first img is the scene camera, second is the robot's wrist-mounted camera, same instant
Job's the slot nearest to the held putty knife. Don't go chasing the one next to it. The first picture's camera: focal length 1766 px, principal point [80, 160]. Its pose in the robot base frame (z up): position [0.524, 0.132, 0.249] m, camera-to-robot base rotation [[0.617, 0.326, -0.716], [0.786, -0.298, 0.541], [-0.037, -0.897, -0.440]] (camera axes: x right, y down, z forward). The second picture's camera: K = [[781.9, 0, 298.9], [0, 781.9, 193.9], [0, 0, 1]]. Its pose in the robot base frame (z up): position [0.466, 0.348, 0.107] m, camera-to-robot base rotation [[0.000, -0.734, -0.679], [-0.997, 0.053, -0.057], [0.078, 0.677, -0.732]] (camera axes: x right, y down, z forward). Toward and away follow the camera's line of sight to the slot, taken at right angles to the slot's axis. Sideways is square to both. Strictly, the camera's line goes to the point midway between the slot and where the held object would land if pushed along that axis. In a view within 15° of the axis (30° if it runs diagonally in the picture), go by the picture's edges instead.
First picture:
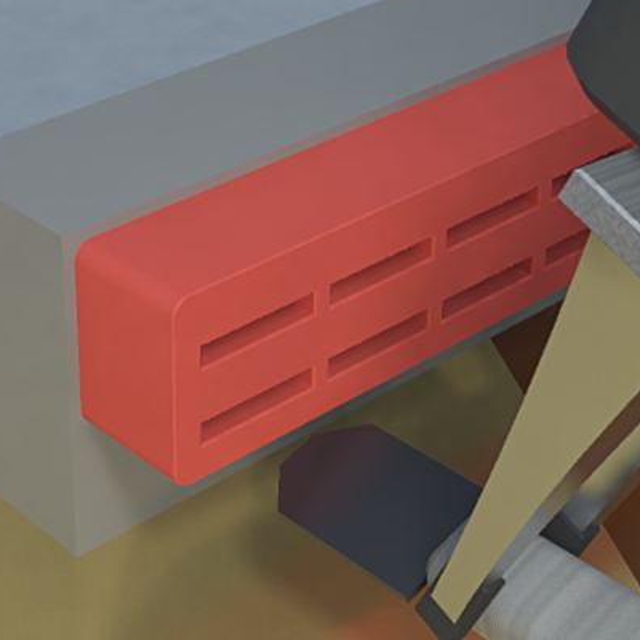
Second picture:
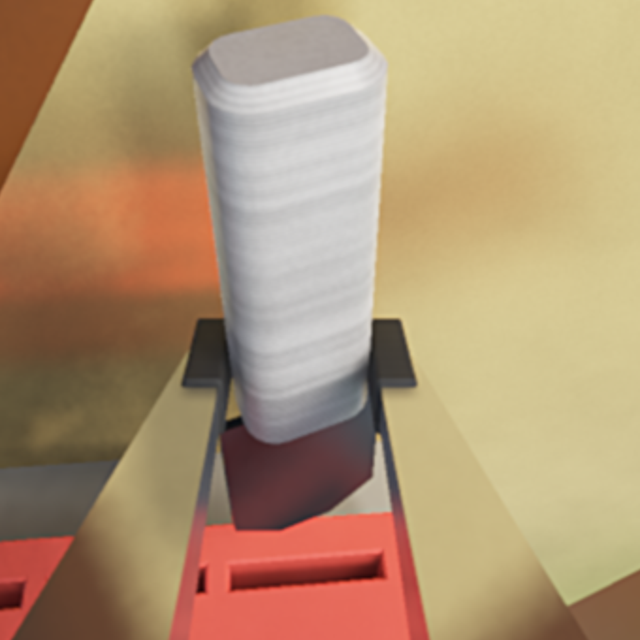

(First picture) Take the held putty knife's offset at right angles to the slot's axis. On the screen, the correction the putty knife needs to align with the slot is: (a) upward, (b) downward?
(a) upward
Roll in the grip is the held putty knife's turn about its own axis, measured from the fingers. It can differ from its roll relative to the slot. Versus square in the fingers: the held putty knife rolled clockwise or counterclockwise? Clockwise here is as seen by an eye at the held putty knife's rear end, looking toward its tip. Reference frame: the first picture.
Counterclockwise
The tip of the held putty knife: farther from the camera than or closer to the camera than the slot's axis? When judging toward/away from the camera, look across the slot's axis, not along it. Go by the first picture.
Farther
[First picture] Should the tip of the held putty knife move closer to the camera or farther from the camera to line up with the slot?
Closer
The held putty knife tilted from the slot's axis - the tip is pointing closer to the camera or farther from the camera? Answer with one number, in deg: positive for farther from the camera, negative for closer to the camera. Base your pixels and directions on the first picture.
-1.5
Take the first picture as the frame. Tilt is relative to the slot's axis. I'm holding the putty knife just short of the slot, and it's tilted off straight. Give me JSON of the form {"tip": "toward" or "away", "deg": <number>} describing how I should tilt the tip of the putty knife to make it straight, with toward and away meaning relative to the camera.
{"tip": "away", "deg": 1.5}
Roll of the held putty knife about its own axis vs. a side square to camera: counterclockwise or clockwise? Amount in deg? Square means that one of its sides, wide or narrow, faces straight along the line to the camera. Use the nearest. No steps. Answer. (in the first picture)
Clockwise, 27.7 degrees
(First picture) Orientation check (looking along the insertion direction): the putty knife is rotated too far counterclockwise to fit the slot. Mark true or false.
True
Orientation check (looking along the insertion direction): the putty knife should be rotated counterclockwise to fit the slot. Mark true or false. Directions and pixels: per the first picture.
False
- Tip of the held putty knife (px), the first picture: [297, 451]
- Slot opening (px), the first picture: [259, 405]
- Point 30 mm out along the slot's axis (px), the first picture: [367, 472]
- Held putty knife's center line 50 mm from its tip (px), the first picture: [495, 575]
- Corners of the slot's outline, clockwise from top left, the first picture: [203, 424], [314, 368], [313, 388], [203, 445]
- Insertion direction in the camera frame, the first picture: [-0.62, -0.33, 0.72]
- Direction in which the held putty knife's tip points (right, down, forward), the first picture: [-0.63, -0.34, 0.70]
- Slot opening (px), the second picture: [306, 570]
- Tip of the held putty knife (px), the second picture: [304, 519]
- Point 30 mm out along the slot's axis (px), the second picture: [307, 499]
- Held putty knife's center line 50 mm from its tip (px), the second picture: [299, 365]
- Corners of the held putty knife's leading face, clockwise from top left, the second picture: [279, 526], [327, 507], [329, 512], [281, 531]
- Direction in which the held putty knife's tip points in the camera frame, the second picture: [0.02, 0.75, 0.67]
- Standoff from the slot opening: 11.1 mm
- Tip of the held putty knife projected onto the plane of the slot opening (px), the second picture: [304, 544]
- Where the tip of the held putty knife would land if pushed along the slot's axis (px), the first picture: [259, 427]
